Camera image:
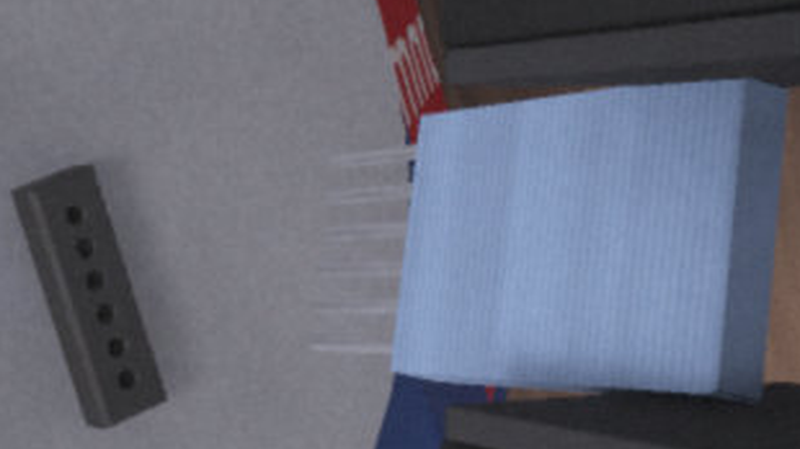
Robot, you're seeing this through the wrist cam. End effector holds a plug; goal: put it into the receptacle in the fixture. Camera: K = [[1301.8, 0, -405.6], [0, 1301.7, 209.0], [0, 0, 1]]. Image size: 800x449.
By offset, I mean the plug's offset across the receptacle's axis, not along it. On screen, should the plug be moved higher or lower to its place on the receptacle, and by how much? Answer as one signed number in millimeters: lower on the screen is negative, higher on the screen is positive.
-4 mm
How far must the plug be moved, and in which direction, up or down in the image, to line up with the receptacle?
4 mm down
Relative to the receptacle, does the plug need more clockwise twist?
No.
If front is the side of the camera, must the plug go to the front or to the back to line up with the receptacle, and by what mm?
To the front, 12 mm.
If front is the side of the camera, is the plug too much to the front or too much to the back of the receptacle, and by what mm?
Too much to the back, 12 mm.
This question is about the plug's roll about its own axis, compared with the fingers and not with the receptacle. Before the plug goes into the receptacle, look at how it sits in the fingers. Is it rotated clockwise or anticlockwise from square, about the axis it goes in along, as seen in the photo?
It's rotated clockwise from square.
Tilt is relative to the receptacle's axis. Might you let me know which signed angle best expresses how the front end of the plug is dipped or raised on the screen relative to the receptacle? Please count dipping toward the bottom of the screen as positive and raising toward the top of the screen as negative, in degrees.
+2°
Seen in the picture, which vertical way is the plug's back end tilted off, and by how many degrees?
Up, 2°
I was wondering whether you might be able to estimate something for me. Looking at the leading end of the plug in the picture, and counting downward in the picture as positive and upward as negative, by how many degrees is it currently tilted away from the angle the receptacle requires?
+2°
